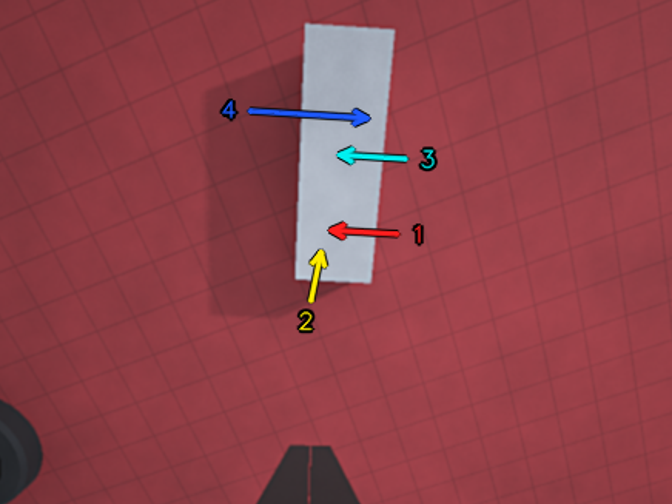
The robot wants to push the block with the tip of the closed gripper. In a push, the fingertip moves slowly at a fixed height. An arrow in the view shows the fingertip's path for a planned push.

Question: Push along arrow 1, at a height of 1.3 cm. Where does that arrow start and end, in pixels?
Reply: From (397, 234) to (331, 230)

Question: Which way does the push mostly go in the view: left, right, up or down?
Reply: left

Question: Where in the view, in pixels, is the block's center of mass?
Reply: (339, 169)

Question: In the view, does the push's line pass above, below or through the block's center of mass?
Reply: Below it

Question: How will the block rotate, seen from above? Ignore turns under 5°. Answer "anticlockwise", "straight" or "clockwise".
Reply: clockwise
